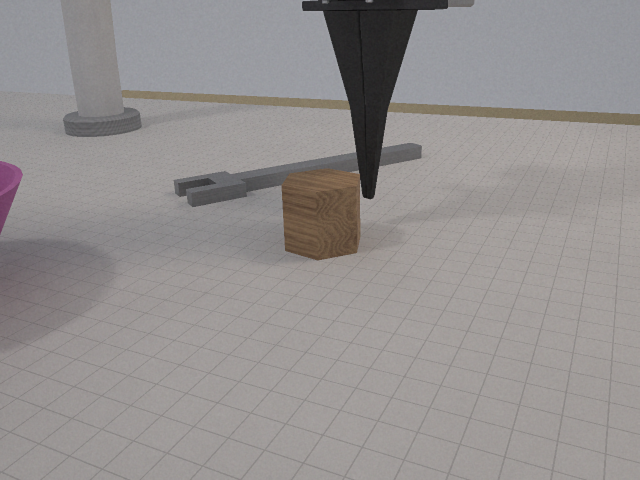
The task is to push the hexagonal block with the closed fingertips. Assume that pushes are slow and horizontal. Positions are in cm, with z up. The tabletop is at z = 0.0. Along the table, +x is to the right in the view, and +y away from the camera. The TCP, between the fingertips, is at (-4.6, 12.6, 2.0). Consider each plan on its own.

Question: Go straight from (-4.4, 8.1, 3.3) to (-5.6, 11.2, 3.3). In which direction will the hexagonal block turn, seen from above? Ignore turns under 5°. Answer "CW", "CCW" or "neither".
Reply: CCW

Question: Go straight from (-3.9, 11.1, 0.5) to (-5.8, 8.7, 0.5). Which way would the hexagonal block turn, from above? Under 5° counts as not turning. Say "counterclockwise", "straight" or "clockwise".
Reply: clockwise

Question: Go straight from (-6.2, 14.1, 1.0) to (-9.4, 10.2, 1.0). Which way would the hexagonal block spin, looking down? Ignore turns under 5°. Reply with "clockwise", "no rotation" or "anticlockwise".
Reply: anticlockwise

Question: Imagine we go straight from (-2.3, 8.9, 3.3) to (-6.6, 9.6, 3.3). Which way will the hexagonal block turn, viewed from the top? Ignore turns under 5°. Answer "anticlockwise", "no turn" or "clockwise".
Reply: no turn

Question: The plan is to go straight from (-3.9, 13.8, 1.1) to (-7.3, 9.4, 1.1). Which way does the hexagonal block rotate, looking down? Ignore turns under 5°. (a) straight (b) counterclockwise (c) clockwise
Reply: c

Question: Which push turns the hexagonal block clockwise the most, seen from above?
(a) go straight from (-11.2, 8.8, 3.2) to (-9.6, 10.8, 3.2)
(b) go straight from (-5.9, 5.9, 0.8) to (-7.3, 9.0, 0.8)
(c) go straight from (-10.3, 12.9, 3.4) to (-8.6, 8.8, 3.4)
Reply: (a)

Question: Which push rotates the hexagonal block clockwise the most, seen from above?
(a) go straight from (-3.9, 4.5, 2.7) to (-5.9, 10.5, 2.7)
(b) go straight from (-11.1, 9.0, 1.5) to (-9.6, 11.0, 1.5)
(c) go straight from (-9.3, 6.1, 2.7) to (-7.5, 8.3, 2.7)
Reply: (b)

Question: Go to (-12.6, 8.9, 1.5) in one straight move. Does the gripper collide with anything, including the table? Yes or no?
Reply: Yes
